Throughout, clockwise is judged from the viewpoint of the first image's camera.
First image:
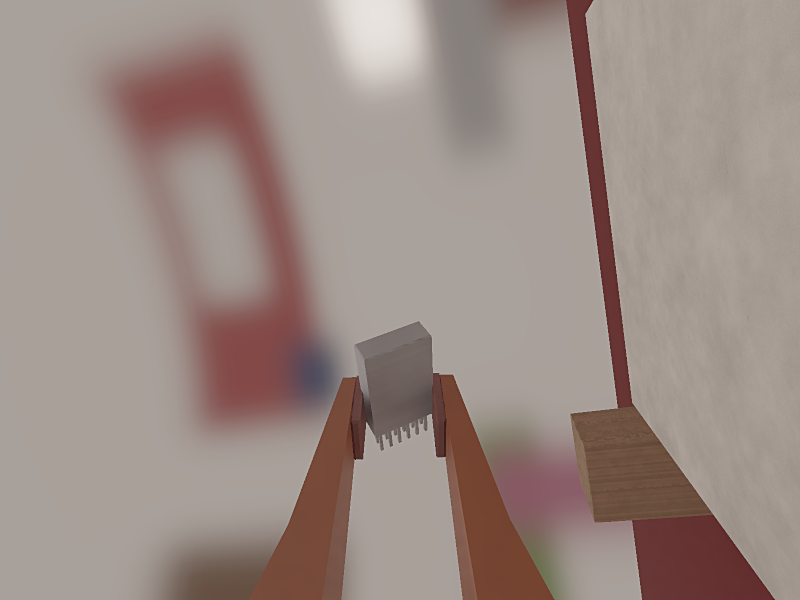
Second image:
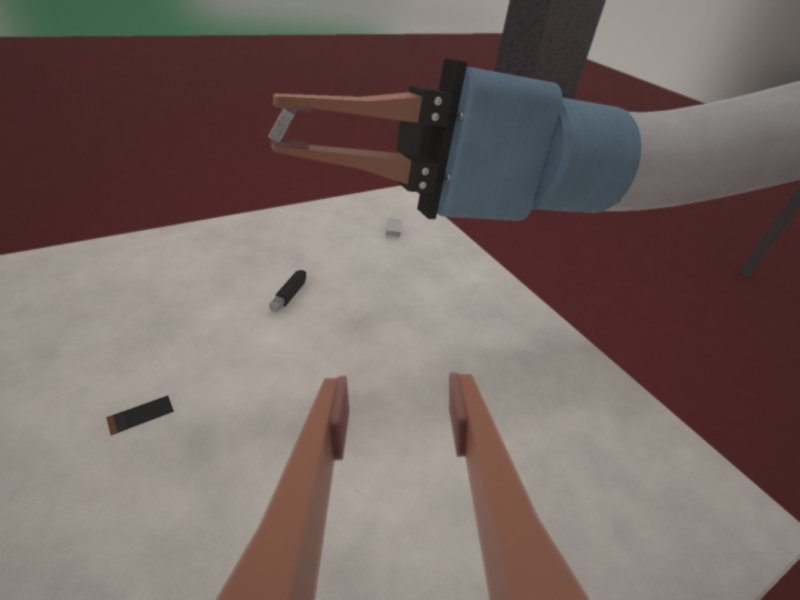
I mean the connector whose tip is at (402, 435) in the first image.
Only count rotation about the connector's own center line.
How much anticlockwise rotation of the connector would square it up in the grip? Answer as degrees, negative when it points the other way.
-25
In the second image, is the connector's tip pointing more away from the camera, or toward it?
toward
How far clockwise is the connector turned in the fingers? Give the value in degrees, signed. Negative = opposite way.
-25
